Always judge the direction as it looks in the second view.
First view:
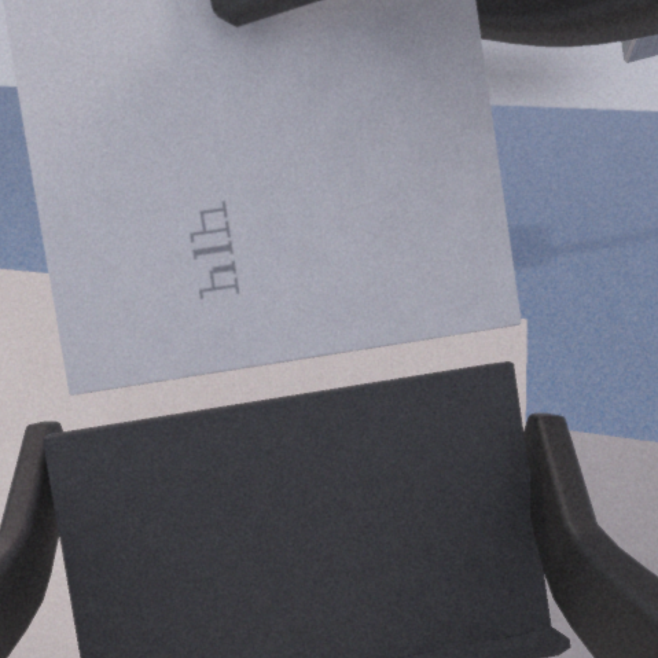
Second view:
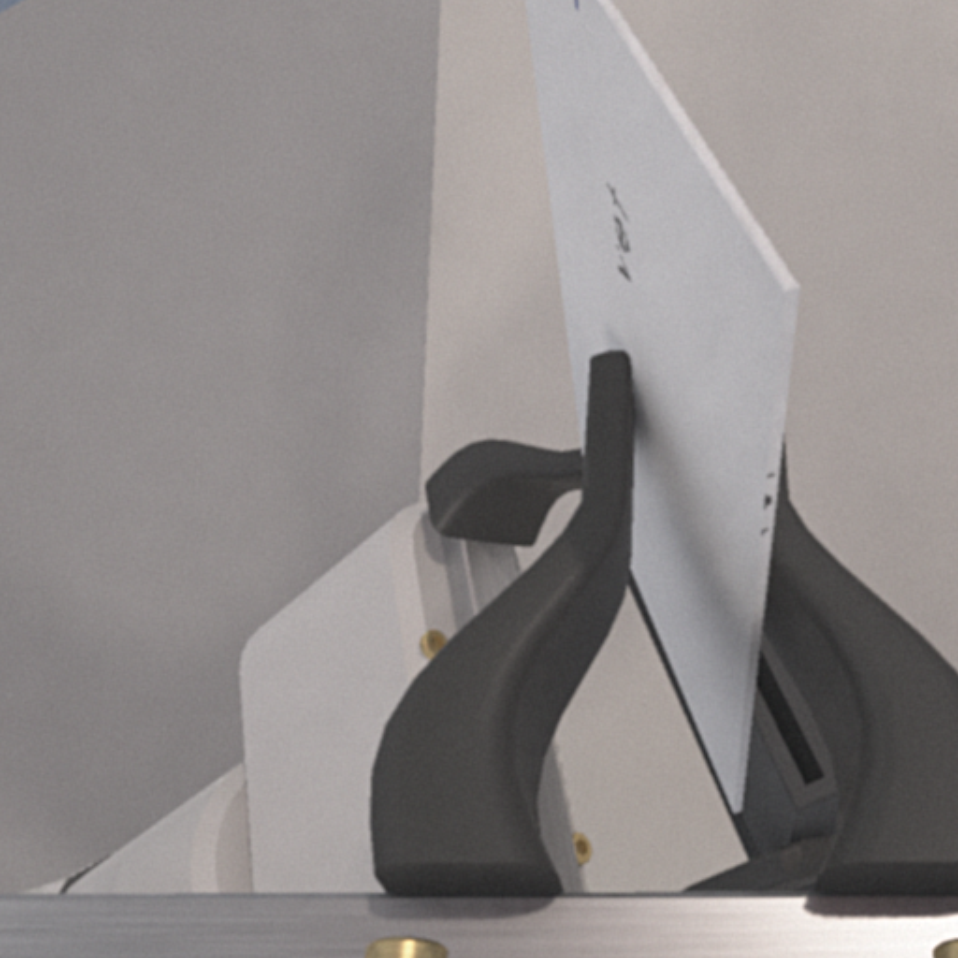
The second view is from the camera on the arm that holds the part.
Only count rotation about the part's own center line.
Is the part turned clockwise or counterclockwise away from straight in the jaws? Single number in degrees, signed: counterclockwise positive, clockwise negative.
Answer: 21.6

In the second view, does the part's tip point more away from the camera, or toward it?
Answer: Away
